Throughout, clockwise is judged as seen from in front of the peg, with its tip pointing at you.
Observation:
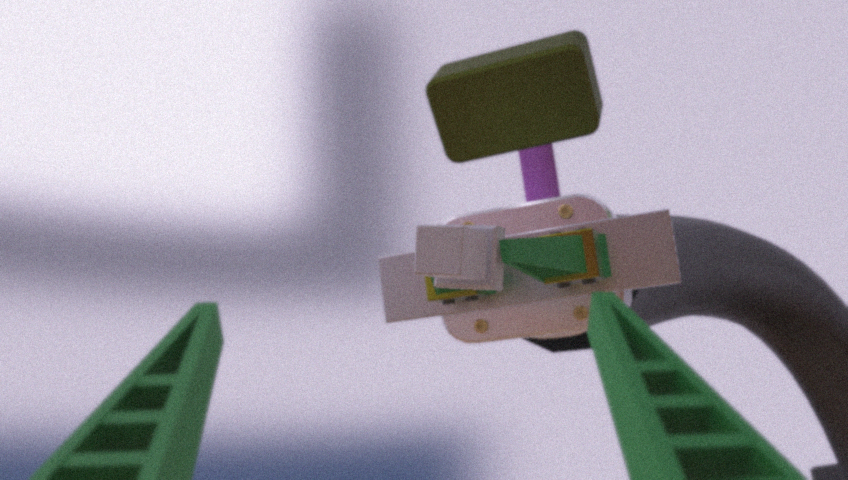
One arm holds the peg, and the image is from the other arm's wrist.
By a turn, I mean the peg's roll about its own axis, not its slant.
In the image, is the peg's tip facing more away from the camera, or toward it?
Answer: toward

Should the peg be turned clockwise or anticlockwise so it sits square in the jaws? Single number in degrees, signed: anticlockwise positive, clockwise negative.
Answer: +10
